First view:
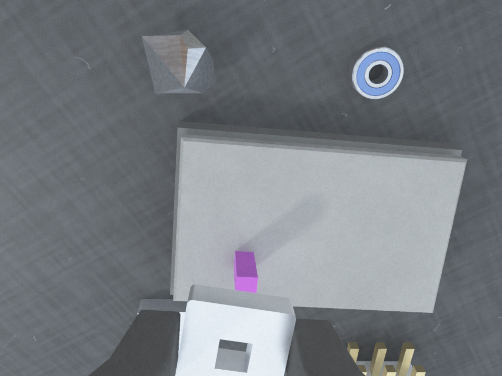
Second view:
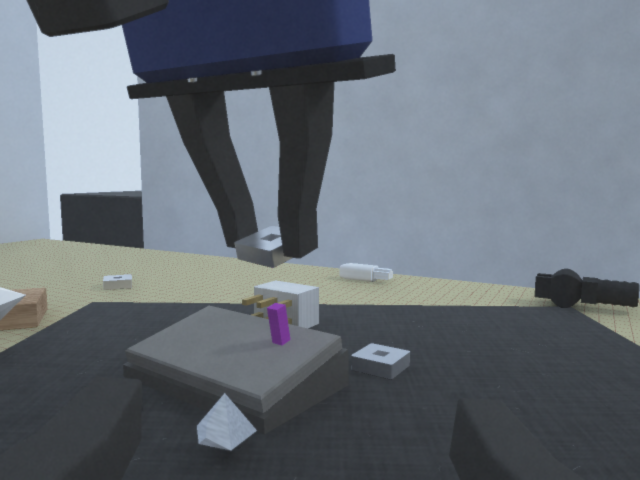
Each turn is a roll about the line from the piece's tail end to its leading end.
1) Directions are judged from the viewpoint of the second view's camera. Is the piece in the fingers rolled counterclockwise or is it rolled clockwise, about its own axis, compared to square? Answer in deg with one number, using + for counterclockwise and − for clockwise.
-5.3

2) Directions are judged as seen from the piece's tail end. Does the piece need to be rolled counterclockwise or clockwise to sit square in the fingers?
counterclockwise

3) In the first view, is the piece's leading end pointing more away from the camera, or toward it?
away

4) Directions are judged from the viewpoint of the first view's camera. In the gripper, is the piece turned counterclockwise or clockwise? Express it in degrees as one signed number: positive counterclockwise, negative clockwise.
-5.3
